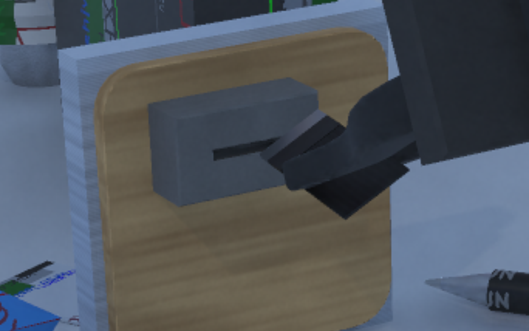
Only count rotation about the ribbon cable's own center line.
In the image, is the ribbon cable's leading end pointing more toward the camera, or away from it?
away
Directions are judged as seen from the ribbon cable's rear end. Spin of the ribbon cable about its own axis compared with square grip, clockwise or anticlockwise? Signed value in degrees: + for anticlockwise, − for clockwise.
28.6
